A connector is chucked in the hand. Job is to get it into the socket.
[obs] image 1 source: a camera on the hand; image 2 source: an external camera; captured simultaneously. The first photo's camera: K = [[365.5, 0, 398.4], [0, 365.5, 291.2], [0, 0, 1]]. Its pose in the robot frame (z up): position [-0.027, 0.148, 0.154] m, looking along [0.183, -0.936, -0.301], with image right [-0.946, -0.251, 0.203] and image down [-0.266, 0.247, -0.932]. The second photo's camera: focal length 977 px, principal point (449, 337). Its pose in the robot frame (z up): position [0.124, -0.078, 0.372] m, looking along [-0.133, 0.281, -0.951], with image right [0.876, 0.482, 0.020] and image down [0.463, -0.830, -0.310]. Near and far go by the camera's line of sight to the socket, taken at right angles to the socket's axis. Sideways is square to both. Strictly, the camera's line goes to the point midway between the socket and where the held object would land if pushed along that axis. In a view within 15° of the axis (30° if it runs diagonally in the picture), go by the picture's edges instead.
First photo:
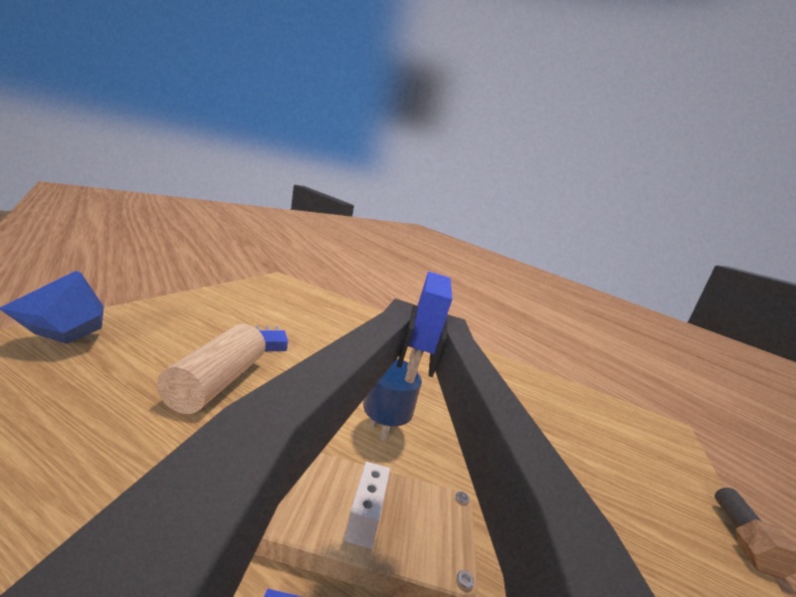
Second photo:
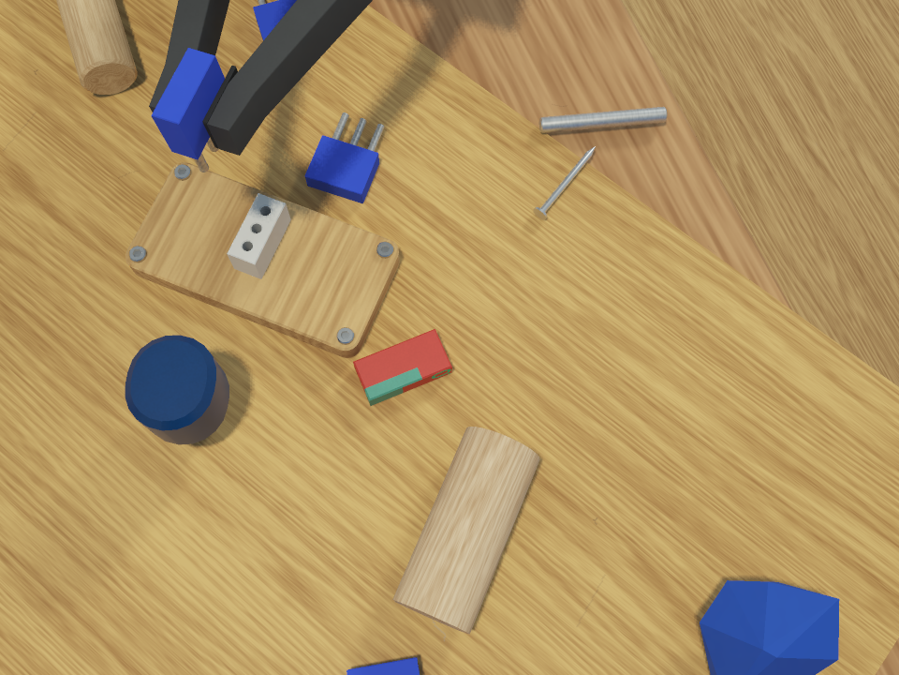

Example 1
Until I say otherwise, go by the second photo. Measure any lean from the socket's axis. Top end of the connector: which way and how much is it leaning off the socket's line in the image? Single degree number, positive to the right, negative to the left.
-2°
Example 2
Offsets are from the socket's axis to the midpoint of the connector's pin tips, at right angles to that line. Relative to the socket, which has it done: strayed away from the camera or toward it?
away
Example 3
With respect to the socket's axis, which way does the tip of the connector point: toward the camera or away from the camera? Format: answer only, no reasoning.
toward
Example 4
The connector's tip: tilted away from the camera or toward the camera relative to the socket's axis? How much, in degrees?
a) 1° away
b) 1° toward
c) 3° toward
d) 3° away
c
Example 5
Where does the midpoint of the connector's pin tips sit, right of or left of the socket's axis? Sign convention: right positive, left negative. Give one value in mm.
-2.8
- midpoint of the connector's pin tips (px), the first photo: (411, 369)
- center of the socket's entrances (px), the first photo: (372, 487)
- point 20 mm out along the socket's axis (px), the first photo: (380, 450)
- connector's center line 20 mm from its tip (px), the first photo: (426, 321)
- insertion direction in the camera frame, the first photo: [-0.20, 0.93, 0.30]
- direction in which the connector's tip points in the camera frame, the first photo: [-0.27, 0.91, 0.32]
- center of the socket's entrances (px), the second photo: (256, 227)
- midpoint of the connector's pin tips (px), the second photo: (214, 147)
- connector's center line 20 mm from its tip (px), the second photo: (197, 113)
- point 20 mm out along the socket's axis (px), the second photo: (247, 205)
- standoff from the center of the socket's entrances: 59.3 mm
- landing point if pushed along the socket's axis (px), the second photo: (246, 224)
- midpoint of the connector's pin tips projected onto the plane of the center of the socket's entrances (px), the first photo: (381, 490)
